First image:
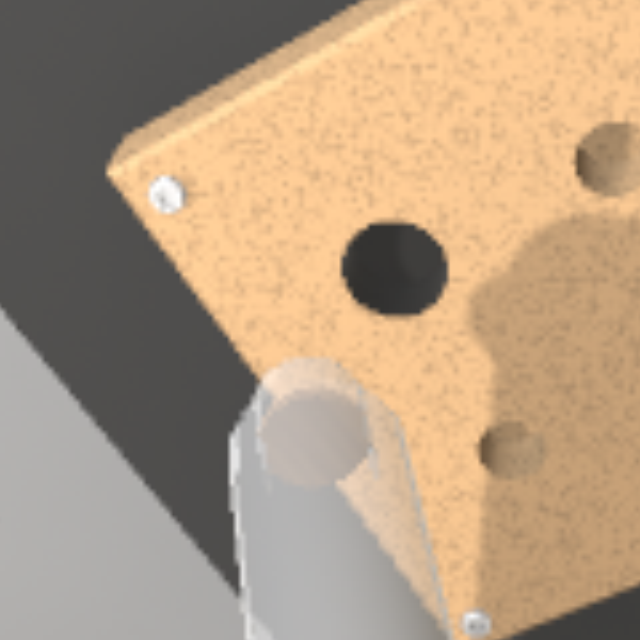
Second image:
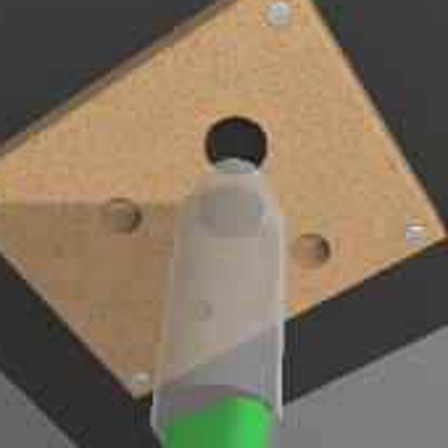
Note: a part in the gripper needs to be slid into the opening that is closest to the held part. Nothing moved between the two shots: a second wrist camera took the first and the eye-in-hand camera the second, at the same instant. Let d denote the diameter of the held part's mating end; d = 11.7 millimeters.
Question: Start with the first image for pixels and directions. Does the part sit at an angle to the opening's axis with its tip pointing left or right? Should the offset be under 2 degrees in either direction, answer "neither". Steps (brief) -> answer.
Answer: Tip at [308, 399]
30 mm back along its center line: [339, 580]
If it were straight, that would be at [267, 569]
The difference has a component of 72.9 px right
At about 10.73 px/mm, that's 72.9 / 10.73 = 6.8 mm
Its tail end leans asin(6.8 / 30) = 13° that way, so its tip points left
Answer: left
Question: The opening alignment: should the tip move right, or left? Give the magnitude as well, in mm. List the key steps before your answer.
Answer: Tip at [308, 399], opening at [395, 270]
Gap along the axis ≈ 30.9 mm
Pushed straight in, it lands at [339, 266]
Its miss has a component of 55.1 px left
Scale that way ≈ 8.16 px/mm
Offset = 55.1 / 8.16 = 6.8 mm
Answer: 6.8 mm right
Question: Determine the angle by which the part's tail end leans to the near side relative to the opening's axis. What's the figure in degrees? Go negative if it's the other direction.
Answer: 0
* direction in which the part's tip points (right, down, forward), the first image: [-0.18, -0.66, 0.73]
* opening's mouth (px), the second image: [236, 146]
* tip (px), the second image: [234, 184]
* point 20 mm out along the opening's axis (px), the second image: [235, 190]
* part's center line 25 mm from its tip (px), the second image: [226, 285]
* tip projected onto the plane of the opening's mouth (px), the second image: [235, 115]
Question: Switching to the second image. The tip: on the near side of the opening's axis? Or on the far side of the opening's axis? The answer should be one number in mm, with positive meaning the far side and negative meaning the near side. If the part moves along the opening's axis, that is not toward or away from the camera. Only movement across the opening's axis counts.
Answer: -6.9
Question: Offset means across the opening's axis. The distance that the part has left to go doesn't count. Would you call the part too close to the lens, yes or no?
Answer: Yes
